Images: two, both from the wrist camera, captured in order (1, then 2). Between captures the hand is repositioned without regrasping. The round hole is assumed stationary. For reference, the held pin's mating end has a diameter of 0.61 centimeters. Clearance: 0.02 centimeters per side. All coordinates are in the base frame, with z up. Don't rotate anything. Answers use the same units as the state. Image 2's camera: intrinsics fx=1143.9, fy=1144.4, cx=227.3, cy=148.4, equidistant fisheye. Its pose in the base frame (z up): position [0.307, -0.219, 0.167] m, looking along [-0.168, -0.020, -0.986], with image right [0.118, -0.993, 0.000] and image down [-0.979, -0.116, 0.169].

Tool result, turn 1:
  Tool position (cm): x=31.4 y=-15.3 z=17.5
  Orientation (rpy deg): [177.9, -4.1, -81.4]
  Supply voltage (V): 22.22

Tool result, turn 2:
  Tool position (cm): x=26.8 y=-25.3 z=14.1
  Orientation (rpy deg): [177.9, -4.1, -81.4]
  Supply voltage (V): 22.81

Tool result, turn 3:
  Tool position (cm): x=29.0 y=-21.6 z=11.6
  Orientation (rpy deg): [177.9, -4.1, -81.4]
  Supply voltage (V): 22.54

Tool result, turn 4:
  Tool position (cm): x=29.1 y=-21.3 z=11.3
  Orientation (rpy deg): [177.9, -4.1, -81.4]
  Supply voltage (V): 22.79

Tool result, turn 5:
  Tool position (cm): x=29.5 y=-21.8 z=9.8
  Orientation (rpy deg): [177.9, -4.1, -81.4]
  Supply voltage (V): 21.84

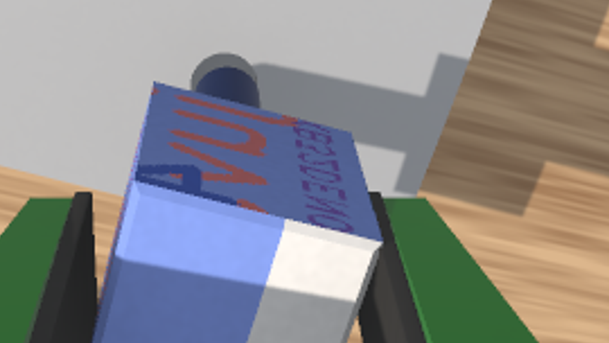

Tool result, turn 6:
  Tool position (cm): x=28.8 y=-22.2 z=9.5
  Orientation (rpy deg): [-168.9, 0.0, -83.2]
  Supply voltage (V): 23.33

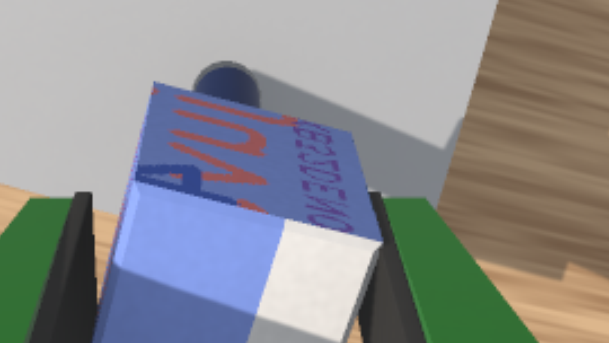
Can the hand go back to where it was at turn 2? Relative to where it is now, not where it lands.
x=-2.0 y=-3.1 z=4.6
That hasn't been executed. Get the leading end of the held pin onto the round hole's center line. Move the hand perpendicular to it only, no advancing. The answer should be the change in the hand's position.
x=0.0 y=0.0 z=0.0
